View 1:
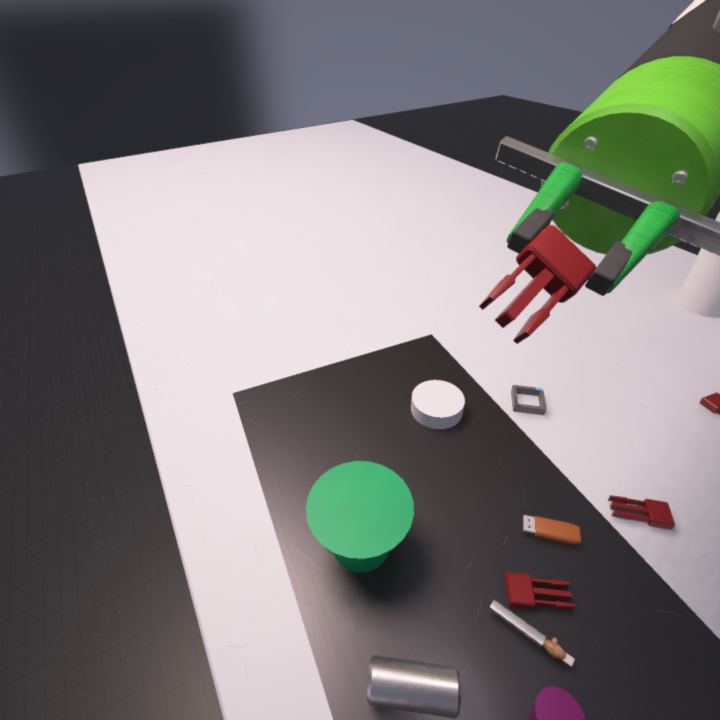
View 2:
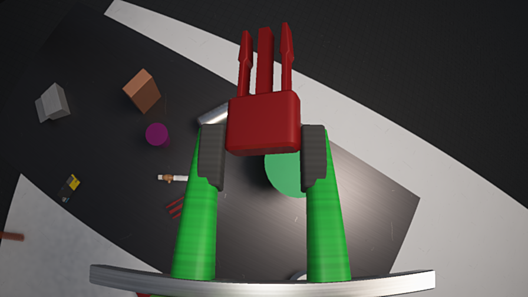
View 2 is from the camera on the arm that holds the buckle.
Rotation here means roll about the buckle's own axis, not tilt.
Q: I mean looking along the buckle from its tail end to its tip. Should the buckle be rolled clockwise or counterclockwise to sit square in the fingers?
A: Clockwise
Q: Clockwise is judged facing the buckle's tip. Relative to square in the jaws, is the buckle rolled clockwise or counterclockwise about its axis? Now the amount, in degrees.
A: Clockwise, 20°
